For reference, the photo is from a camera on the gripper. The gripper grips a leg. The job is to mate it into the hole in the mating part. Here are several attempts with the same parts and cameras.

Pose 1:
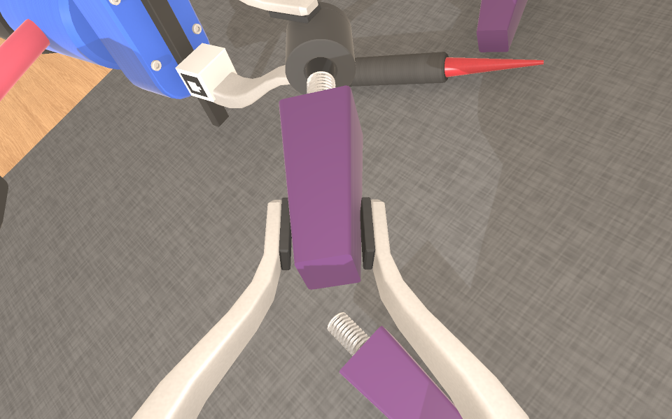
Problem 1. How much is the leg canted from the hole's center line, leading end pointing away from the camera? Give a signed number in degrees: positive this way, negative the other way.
0

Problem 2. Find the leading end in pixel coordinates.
[321, 82]

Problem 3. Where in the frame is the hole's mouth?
[320, 71]

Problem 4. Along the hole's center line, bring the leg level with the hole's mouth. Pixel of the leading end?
[320, 71]

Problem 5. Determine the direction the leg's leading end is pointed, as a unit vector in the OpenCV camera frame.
[-0.04, -0.79, 0.61]

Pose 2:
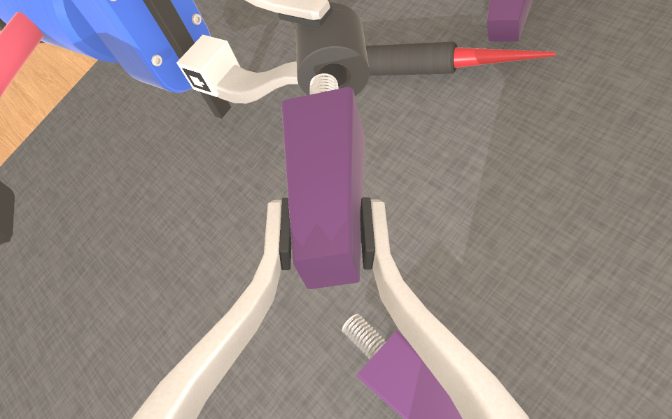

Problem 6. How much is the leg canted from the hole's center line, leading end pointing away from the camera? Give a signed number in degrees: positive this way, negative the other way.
6

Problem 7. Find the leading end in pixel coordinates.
[324, 84]

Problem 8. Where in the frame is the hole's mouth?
[333, 77]

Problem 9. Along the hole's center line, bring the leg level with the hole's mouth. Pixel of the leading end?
[323, 82]

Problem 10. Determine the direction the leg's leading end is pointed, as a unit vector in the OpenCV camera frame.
[-0.03, -0.78, 0.63]
